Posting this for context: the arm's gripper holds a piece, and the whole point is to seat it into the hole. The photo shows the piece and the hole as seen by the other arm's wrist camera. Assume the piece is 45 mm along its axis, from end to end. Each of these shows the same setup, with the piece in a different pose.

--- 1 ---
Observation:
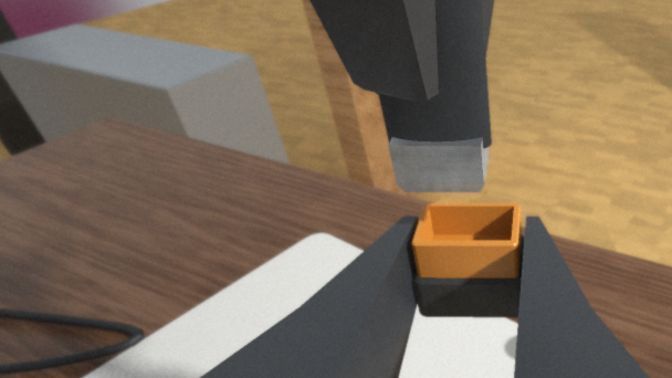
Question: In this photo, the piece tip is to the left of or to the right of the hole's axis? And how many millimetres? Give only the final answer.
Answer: Left, 4 mm
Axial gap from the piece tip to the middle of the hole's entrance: 13 mm

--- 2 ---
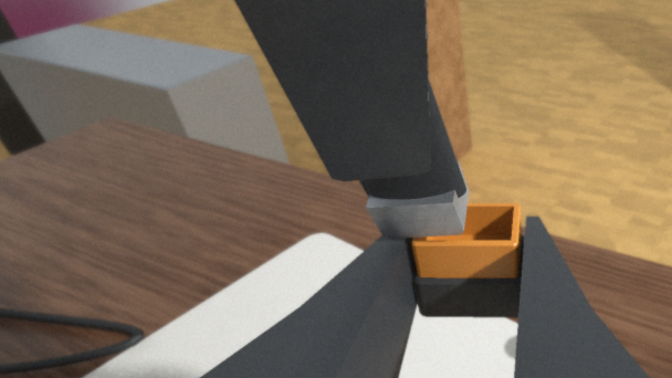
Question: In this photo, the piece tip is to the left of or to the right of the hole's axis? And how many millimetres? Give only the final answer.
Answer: Left, 9 mm
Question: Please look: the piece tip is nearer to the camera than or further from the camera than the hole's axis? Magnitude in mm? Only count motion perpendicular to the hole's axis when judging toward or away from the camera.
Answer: Nearer, 1 mm
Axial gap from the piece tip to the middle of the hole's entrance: 3 mm

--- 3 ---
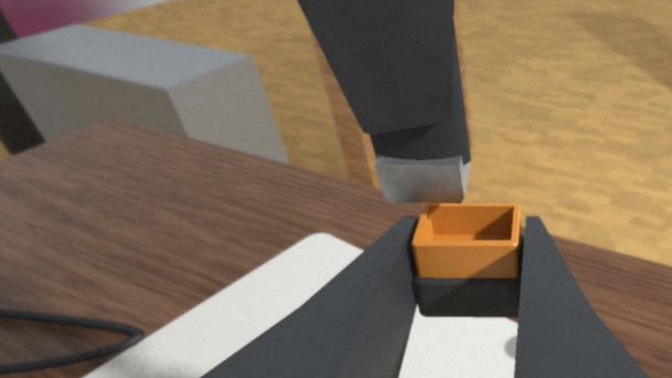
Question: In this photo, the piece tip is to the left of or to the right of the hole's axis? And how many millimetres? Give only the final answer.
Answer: Left, 8 mm
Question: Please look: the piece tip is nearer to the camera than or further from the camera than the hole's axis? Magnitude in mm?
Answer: Further, 8 mm
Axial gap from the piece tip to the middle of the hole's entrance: 6 mm

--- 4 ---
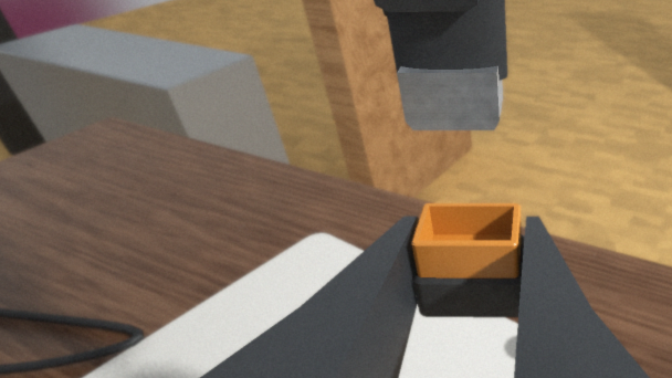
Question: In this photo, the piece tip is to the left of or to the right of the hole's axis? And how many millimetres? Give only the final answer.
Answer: 0 mm
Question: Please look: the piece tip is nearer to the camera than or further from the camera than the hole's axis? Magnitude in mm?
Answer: 0 mm
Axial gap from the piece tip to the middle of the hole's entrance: 28 mm
